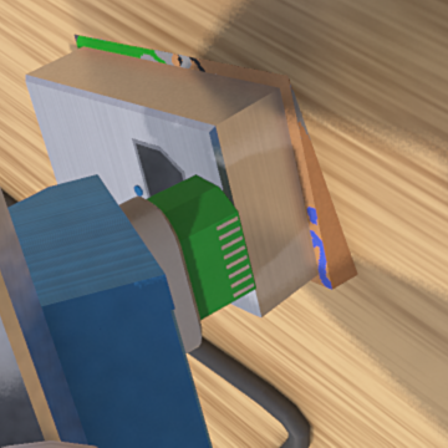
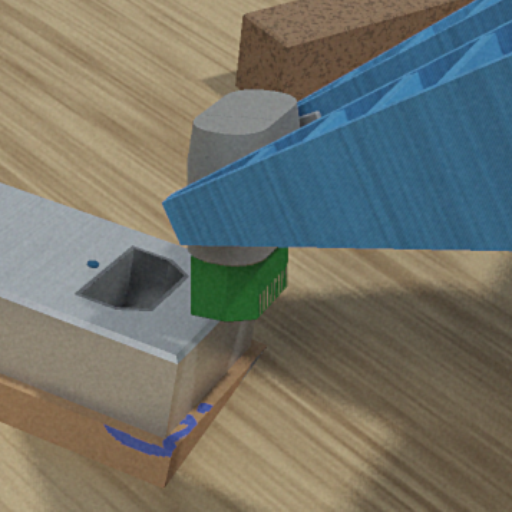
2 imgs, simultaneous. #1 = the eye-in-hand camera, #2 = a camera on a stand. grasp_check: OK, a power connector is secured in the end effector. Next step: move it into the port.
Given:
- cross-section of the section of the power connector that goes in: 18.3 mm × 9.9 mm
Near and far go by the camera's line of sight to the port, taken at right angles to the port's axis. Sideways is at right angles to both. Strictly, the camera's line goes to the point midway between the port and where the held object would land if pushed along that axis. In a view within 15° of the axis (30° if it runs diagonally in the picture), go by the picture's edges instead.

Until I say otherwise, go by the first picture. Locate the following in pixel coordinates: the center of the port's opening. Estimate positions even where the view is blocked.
(169, 201)
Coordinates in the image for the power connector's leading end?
(229, 238)
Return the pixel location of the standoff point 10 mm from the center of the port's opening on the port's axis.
(121, 231)
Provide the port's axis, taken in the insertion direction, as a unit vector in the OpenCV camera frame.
[0.74, -0.40, 0.55]
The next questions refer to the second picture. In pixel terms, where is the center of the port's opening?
(137, 281)
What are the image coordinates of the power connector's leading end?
(243, 298)
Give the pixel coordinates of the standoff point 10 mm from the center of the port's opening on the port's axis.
(145, 226)
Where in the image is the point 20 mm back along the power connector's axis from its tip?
(244, 179)
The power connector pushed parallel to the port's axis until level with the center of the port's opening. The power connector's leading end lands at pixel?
(239, 316)
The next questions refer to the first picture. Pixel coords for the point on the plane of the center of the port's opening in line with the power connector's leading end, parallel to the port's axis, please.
(245, 227)
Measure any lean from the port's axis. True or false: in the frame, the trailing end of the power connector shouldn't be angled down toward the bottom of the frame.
False
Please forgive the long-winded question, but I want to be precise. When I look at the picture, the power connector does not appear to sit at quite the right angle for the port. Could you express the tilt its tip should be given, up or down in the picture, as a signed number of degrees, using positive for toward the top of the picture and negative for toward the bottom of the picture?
+5°
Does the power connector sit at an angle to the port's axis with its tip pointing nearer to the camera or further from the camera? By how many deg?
Nearer, 7°
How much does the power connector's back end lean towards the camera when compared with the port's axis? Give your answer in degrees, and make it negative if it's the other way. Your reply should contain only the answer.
-7
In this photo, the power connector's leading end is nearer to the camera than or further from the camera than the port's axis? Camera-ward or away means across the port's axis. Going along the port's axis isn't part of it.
Nearer
